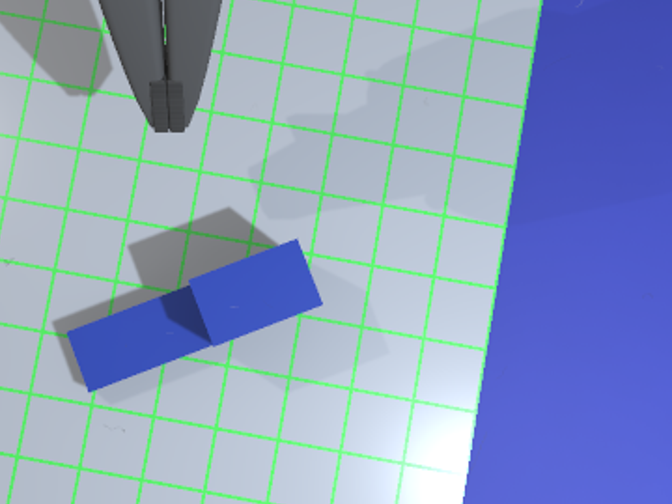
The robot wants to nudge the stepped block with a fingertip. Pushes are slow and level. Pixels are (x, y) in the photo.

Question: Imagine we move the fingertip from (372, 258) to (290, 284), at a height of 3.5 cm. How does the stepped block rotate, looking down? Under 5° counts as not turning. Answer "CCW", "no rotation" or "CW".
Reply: no rotation
